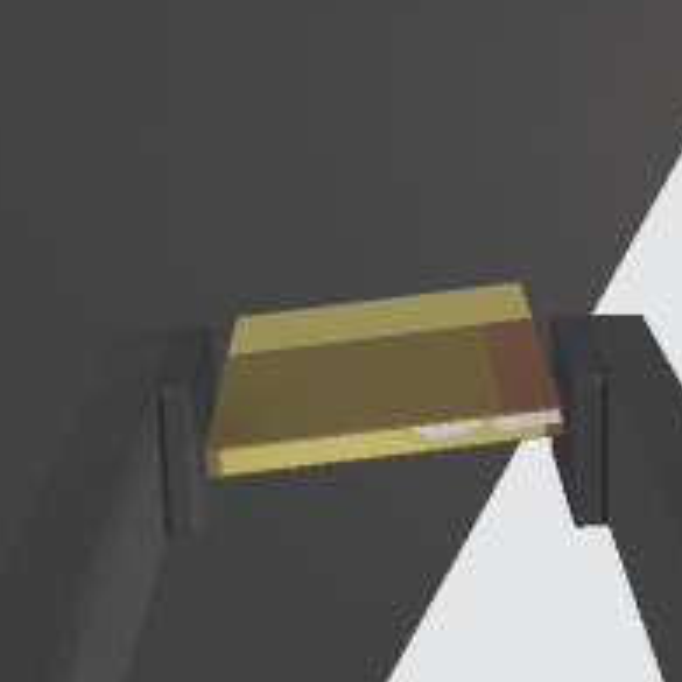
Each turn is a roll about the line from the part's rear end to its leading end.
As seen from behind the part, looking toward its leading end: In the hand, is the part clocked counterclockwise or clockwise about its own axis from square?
counterclockwise
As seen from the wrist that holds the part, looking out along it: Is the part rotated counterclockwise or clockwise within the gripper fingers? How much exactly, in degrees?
counterclockwise, 6 degrees
